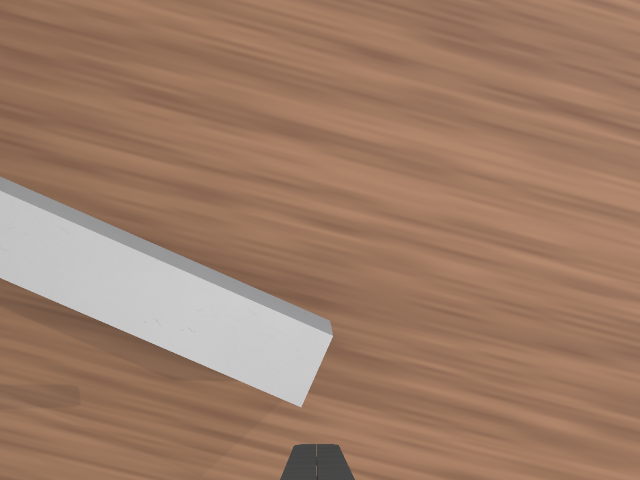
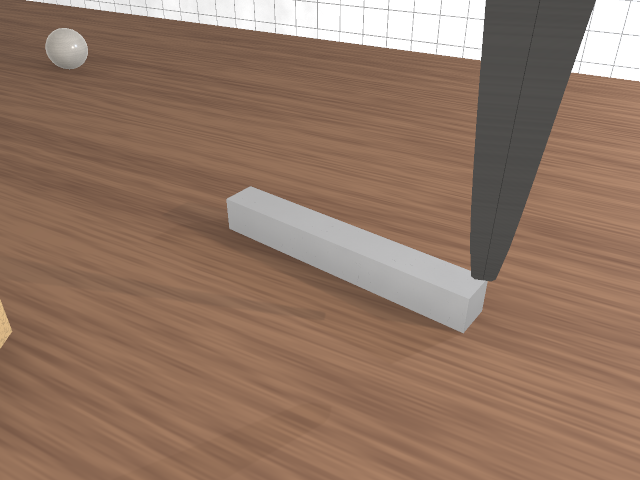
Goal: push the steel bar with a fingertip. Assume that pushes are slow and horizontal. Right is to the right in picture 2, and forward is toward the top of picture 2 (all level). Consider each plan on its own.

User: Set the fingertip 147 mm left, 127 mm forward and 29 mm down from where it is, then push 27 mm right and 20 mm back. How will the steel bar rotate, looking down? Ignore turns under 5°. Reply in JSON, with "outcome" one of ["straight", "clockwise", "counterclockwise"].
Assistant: {"outcome": "straight"}

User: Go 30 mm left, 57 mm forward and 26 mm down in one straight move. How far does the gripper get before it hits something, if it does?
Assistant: About 46 mm

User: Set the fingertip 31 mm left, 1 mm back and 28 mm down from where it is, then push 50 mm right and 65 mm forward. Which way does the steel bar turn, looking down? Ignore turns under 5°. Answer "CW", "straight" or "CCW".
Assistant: CCW

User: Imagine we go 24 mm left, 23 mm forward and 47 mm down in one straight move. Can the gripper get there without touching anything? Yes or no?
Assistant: No
